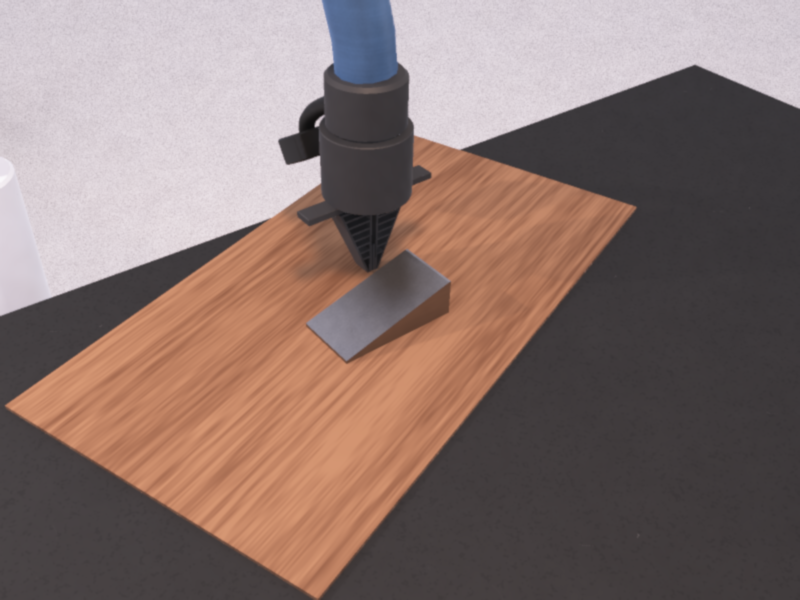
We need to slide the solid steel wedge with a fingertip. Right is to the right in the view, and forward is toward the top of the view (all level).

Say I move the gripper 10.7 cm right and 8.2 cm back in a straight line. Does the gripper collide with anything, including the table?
Yes.
